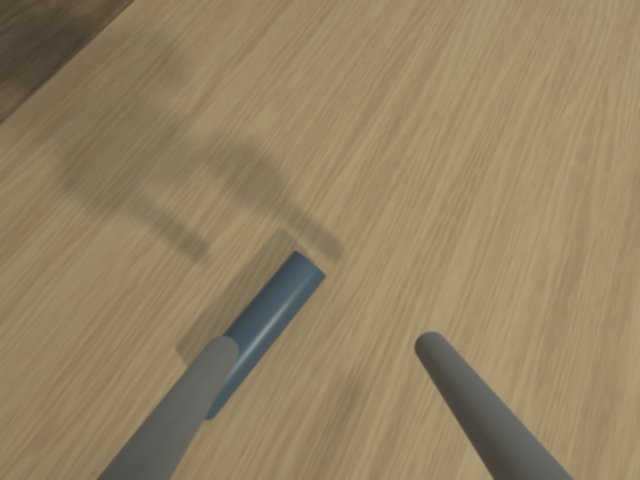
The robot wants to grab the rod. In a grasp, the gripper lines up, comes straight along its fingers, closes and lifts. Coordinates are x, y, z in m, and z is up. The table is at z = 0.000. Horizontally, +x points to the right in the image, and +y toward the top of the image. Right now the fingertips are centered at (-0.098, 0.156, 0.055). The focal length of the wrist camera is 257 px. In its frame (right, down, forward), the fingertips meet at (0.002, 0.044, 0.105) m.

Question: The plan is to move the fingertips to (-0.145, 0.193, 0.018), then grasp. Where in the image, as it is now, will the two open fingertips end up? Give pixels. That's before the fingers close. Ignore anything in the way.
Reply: (185, 274) and (305, 271)

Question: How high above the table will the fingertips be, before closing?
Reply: 0.018 m

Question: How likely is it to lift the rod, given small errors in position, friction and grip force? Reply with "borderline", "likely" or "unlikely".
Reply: unlikely
